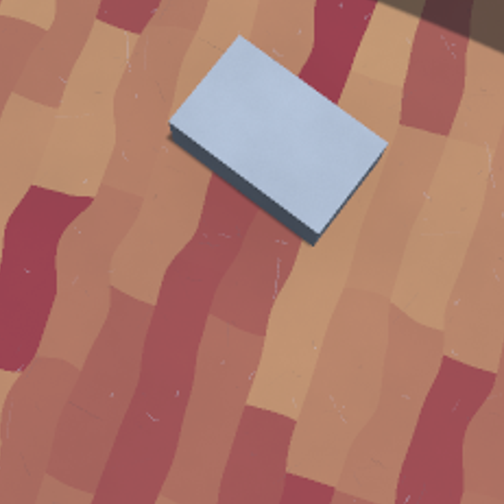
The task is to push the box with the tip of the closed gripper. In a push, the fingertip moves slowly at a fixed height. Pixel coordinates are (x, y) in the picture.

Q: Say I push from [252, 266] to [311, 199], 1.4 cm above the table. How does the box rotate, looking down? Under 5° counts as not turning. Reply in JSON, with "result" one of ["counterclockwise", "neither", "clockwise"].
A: {"result": "counterclockwise"}
